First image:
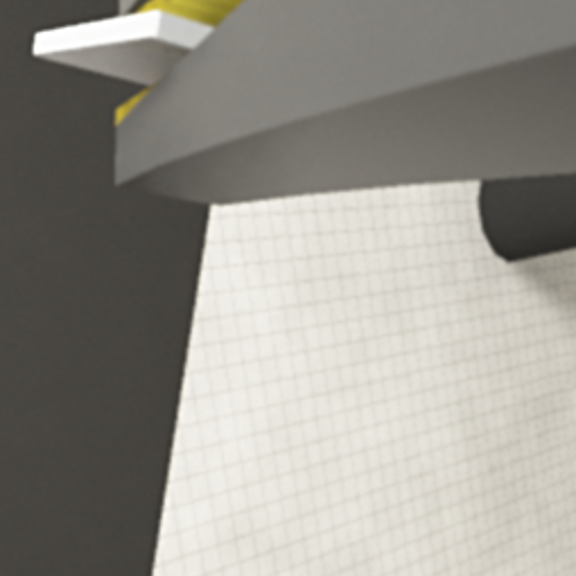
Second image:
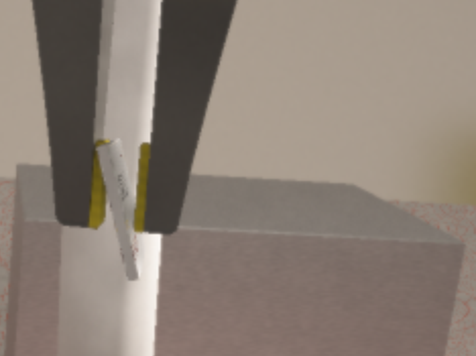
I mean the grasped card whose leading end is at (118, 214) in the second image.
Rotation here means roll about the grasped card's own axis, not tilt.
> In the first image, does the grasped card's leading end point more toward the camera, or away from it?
away
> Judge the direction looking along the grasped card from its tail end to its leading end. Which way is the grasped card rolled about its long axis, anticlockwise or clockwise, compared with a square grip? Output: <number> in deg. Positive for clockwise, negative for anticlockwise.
17
